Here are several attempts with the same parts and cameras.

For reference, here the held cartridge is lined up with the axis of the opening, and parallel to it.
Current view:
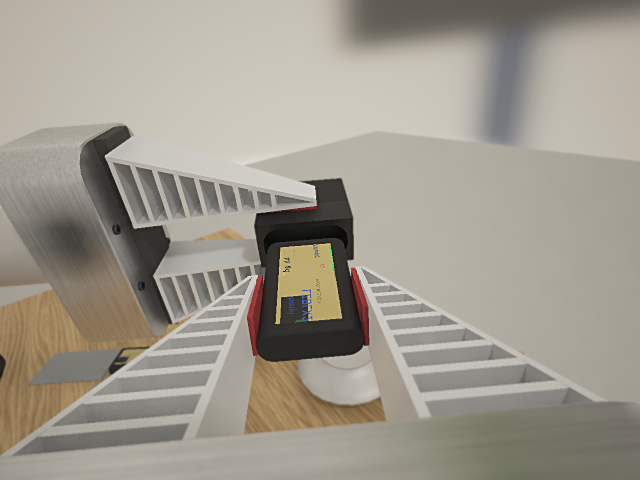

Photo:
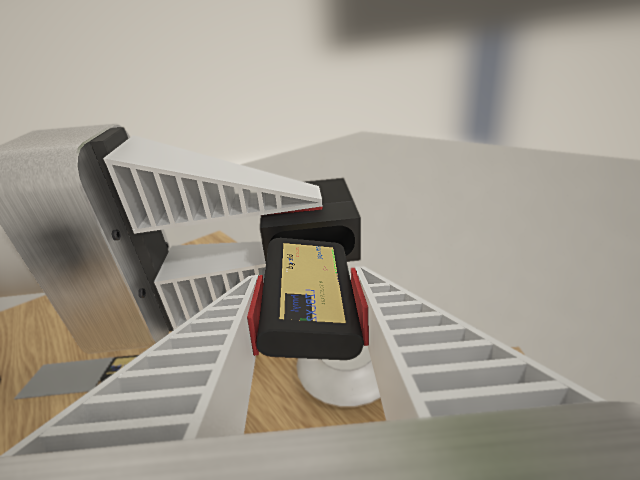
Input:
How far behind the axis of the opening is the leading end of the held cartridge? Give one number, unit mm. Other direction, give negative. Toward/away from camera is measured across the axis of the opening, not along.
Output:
1

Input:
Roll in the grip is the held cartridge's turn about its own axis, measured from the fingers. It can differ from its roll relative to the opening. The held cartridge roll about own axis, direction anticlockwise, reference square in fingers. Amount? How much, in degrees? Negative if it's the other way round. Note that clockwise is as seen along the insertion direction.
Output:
-12

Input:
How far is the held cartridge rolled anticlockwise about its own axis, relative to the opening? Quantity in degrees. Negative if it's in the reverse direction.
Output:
-12
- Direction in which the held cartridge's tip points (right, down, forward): [-0.06, -0.54, 0.84]

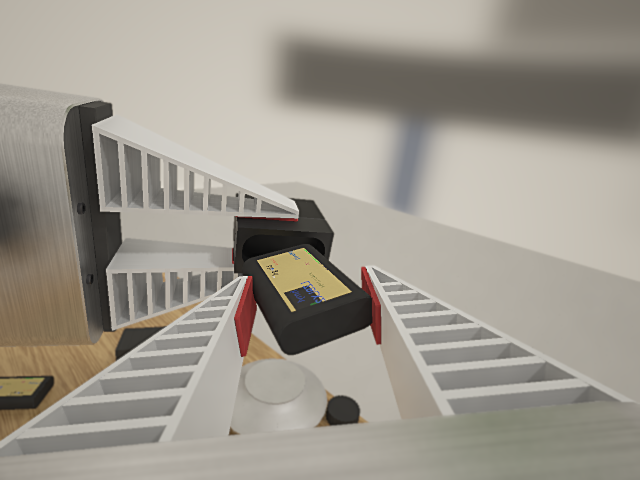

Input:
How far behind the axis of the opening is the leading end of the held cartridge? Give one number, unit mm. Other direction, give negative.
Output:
1

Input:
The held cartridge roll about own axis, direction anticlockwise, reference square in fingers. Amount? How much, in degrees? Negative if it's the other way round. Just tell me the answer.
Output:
2

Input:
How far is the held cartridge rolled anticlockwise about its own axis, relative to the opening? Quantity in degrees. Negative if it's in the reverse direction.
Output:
14
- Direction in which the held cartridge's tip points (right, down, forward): [-0.40, -0.31, 0.86]

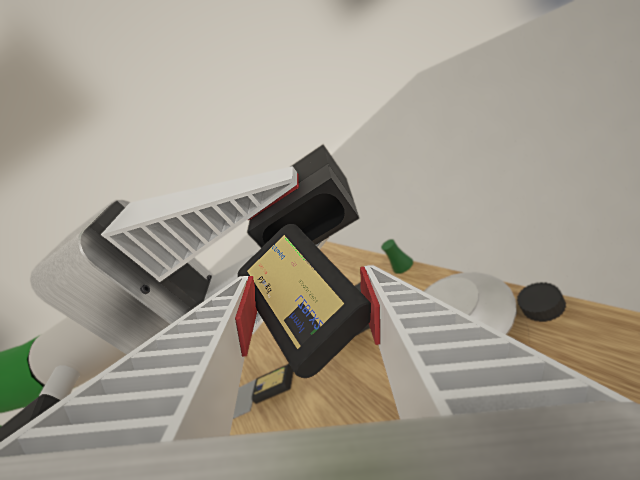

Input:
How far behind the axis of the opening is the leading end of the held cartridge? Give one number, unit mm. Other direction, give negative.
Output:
12

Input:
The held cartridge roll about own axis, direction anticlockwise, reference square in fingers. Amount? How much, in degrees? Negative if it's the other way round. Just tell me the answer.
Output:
30

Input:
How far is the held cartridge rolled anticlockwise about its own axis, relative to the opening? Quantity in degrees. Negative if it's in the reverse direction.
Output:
1
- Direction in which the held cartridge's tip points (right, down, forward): [-0.52, -0.52, 0.68]

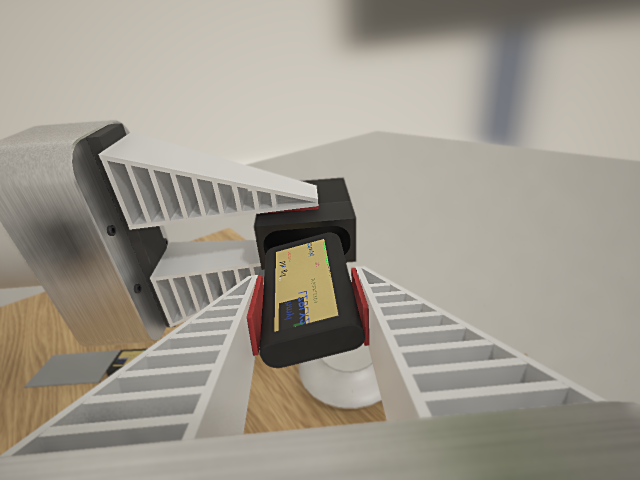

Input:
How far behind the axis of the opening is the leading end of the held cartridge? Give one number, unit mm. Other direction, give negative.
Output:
2

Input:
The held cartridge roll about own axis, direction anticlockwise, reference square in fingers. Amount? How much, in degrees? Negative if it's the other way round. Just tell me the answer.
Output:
12

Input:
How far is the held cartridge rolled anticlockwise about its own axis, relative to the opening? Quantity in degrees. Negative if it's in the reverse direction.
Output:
12
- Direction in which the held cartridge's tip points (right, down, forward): [-0.09, -0.55, 0.83]

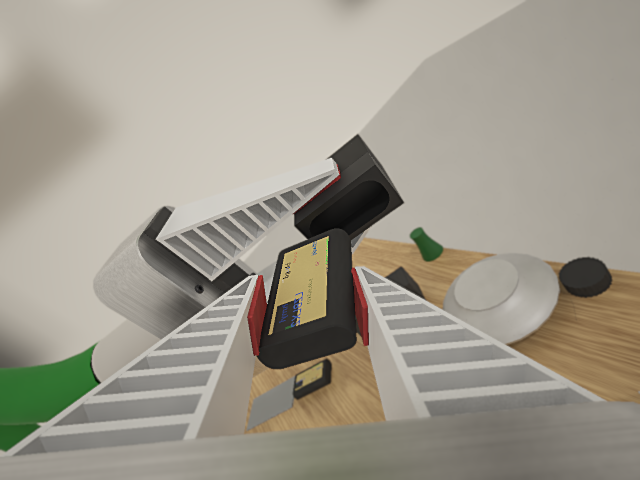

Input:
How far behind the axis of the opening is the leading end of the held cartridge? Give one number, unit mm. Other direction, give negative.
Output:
11

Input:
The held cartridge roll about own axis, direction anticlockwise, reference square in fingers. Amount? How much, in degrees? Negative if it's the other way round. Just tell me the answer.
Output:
25

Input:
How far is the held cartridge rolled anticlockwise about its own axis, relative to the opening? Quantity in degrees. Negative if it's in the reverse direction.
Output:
-11
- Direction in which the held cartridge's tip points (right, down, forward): [0.04, -0.58, 0.82]

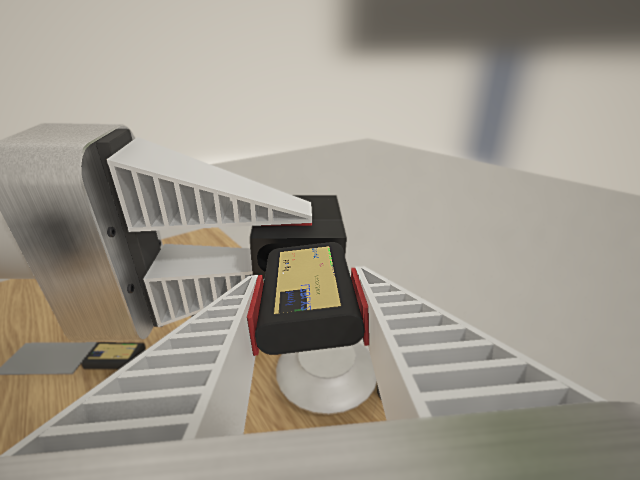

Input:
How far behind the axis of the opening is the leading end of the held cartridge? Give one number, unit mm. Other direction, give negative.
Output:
-5

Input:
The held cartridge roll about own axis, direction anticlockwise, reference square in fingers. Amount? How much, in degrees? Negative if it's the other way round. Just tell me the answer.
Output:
2

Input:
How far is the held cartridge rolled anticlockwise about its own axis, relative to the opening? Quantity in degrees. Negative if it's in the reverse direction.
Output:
7
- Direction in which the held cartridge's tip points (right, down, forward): [-0.06, -0.41, 0.91]

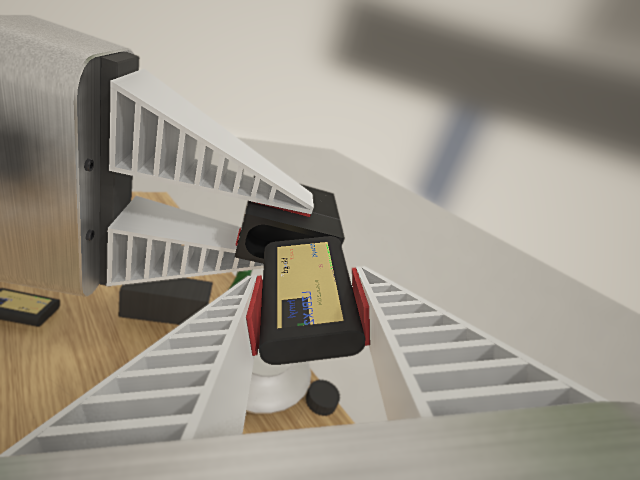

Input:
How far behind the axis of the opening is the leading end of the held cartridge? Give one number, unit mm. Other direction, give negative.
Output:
1

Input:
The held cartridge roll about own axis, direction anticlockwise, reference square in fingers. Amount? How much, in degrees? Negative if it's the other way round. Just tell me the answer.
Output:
0

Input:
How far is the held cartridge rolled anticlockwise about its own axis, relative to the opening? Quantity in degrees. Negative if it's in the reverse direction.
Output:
22
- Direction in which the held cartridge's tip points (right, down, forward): [-0.10, -0.57, 0.81]
